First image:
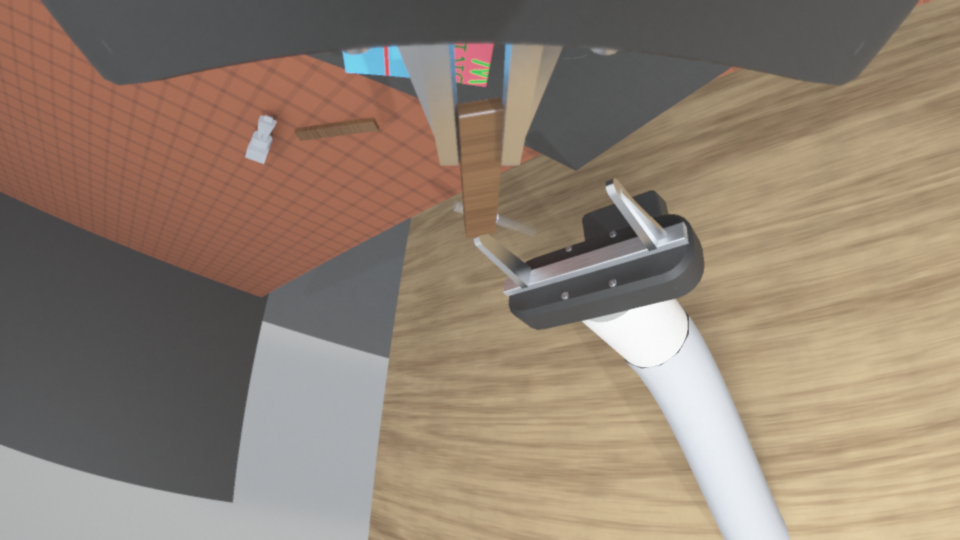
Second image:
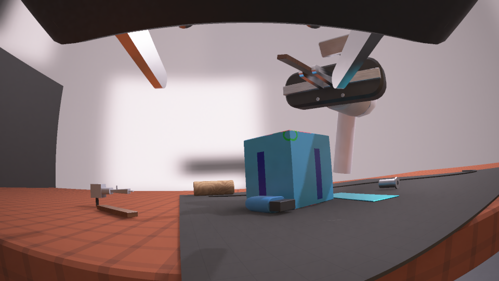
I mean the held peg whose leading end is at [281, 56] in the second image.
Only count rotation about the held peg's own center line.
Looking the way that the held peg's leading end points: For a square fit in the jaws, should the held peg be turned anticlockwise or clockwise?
clockwise
